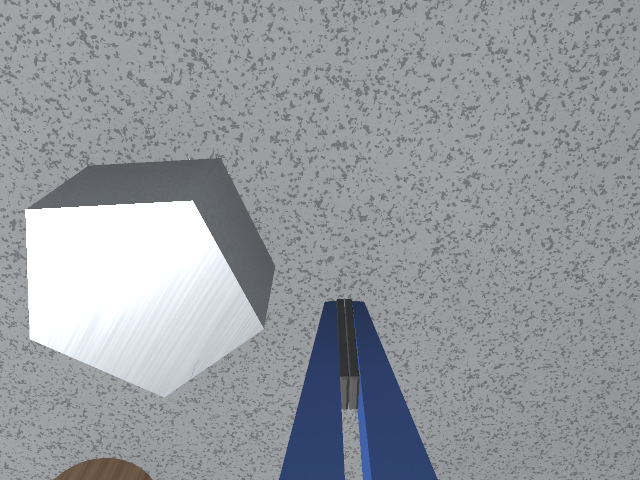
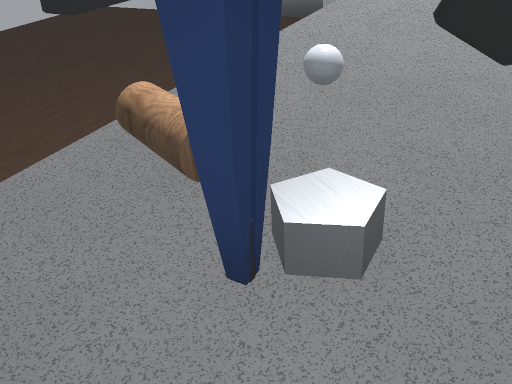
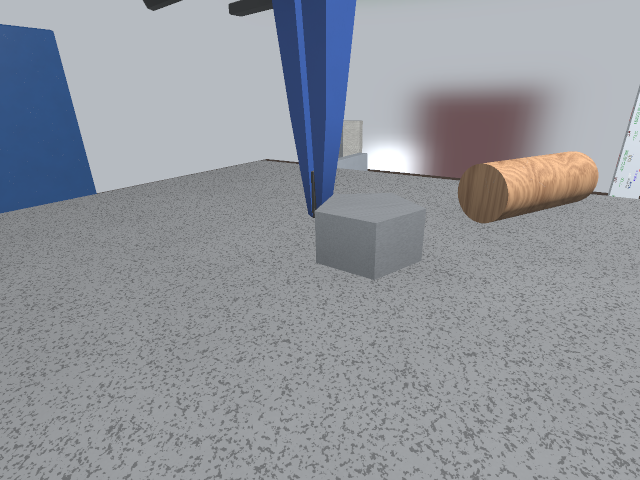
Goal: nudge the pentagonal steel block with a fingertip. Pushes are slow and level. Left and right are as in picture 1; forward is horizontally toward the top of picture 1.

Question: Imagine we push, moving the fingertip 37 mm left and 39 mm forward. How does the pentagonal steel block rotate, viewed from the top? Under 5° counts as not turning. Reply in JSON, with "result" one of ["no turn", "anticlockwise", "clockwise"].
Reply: {"result": "anticlockwise"}

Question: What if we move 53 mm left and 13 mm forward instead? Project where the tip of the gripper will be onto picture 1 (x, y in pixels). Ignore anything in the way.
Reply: (147, 272)

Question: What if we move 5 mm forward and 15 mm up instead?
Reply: (346, 329)
